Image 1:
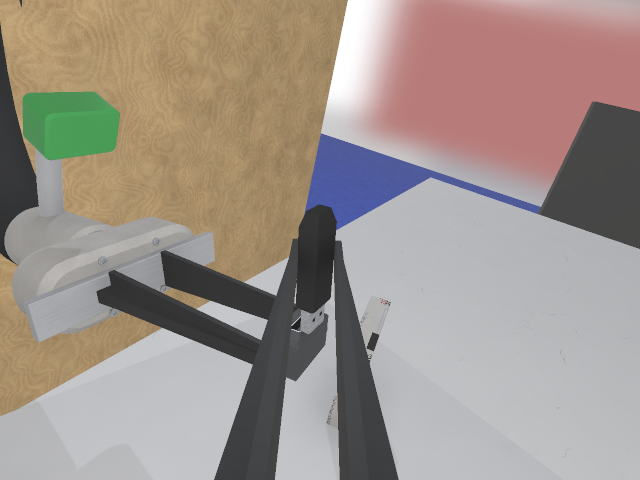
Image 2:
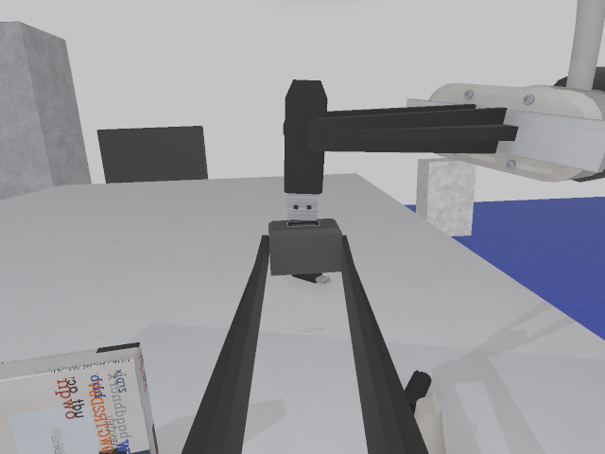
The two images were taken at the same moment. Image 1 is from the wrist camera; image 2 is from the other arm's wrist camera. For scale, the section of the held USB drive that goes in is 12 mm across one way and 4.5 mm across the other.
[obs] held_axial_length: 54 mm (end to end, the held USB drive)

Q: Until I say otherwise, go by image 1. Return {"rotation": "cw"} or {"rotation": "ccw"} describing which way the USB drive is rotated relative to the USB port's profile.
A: {"rotation": "cw"}
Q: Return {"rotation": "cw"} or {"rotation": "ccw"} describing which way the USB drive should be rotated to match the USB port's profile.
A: {"rotation": "ccw"}
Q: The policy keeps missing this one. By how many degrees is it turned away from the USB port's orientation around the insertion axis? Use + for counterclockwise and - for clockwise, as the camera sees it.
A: -6°
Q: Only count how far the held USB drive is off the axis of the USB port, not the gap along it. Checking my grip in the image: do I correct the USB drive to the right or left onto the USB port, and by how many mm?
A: Left, 4.6 mm
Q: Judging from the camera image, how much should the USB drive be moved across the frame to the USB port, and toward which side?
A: 4.6 mm toward the left
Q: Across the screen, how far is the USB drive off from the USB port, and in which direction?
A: 4.6 mm to the right
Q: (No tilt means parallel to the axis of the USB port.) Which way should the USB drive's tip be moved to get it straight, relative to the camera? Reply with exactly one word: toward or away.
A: toward
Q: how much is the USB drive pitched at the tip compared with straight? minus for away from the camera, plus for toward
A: -2°
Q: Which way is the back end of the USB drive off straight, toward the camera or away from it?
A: Toward the camera, by 2°.
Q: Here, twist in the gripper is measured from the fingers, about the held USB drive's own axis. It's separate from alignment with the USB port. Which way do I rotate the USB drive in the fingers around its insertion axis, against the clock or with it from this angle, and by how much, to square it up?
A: Against the clock, 31°
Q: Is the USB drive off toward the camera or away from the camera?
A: toward the camera
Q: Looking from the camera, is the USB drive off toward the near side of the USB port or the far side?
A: Near side
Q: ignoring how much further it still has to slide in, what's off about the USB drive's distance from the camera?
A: it's too close
